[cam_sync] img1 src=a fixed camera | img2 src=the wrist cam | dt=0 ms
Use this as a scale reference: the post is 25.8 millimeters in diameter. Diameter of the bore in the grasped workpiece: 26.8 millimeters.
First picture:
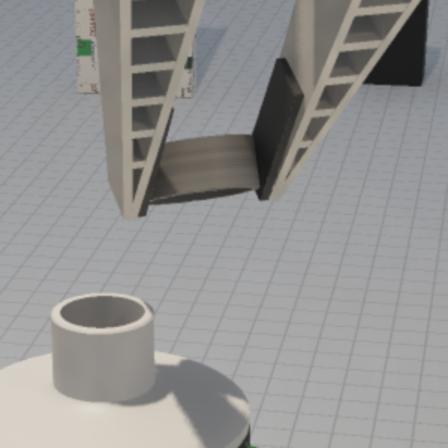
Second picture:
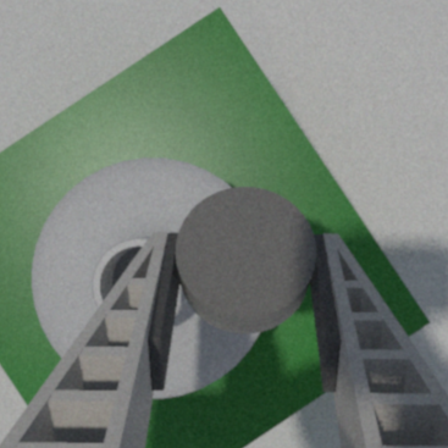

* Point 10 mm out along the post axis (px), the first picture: (101, 274)
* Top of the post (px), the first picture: (102, 311)
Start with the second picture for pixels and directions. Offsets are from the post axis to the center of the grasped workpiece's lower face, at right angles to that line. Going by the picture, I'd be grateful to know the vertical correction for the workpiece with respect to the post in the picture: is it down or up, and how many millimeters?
Down, 5.6 mm
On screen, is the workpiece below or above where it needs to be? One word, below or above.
above
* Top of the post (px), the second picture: (139, 285)
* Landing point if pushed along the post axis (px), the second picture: (244, 264)
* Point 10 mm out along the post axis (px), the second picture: (133, 288)
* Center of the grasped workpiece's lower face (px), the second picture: (244, 270)
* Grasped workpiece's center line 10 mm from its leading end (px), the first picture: (193, 156)
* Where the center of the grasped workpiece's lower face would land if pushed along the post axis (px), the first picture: (198, 287)
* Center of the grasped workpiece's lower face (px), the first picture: (199, 196)
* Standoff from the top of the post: 24.6 mm
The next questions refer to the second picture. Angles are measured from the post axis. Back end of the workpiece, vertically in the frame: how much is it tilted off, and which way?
24°, up
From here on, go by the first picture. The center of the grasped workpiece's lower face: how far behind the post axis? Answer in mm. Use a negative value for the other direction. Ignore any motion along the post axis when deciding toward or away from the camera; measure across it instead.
+15.5
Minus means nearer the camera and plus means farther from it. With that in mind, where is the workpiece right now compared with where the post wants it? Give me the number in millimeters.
+15.5 mm
